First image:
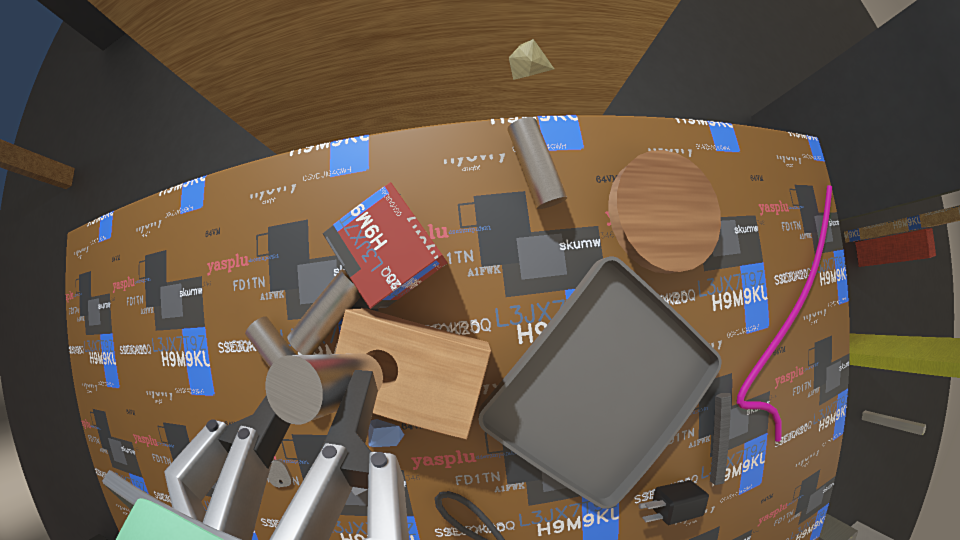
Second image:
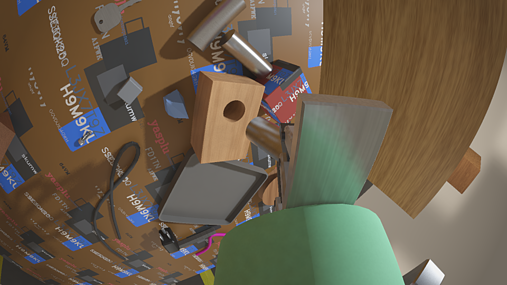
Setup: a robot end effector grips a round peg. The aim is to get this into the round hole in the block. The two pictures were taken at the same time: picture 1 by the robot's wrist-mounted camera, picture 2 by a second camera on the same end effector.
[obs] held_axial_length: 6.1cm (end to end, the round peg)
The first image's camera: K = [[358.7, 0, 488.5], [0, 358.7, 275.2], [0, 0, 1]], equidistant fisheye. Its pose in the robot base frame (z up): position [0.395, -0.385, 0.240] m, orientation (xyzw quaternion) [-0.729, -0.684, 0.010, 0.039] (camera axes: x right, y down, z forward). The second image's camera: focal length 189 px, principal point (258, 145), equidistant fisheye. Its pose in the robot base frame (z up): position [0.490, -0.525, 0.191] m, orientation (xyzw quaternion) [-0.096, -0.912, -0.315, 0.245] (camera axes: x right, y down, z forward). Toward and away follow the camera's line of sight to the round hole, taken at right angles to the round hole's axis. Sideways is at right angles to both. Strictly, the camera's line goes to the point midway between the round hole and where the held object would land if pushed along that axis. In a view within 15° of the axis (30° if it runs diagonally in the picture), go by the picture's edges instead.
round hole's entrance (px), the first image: (378, 369)
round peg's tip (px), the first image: (360, 376)
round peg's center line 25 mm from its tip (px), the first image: (339, 381)
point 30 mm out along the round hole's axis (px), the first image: (362, 380)
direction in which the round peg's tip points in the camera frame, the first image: [0.02, 0.19, 0.98]
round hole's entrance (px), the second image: (234, 111)
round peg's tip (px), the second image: (256, 129)
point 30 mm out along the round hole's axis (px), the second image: (249, 125)
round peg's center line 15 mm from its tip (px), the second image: (268, 136)
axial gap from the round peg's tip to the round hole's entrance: 0.0359 m
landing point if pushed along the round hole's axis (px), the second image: (237, 111)
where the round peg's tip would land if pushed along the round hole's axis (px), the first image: (380, 363)

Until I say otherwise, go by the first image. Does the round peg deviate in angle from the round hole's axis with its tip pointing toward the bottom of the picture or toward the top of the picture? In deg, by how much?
6.9 degrees down

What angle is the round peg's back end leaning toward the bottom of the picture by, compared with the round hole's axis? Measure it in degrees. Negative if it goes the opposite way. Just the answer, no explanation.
-6.9

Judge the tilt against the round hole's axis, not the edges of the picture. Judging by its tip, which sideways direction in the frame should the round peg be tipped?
Left

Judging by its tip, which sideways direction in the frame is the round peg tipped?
Right

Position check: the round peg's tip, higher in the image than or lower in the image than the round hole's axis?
higher

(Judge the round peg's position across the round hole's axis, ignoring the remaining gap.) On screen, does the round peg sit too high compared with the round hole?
Yes

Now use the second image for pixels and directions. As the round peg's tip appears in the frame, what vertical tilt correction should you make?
Tip tilted up

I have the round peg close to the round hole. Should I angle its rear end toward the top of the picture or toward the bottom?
Bottom
